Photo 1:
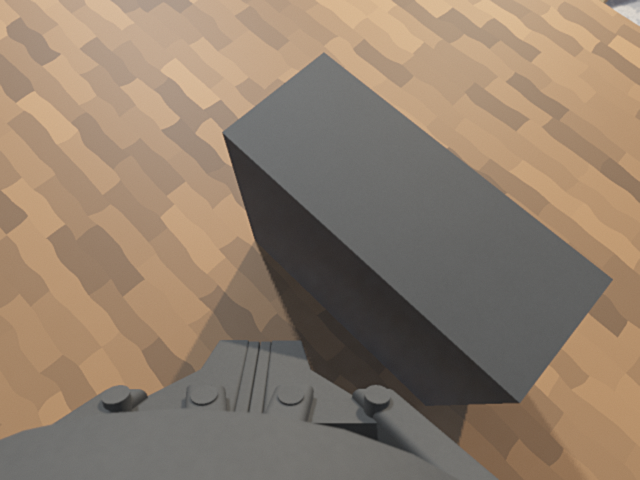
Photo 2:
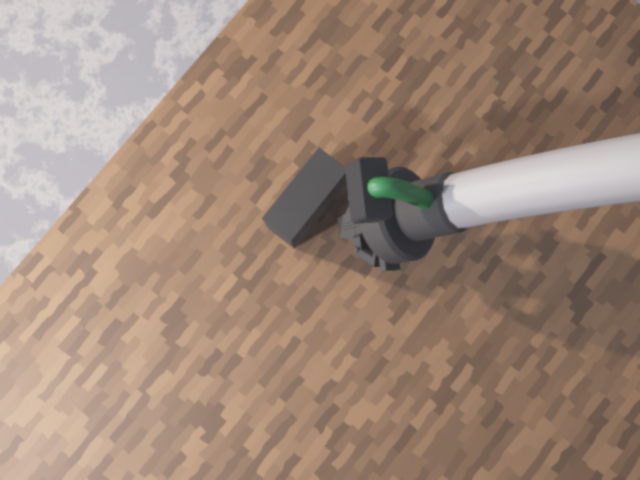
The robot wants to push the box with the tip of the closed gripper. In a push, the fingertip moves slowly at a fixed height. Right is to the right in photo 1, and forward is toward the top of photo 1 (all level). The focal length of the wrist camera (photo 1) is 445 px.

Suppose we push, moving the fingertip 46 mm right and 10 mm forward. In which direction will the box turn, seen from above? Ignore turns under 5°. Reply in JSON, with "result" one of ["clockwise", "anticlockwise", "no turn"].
{"result": "anticlockwise"}

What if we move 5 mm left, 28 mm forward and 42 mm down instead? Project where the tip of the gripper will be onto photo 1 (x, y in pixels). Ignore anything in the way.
[261, 291]
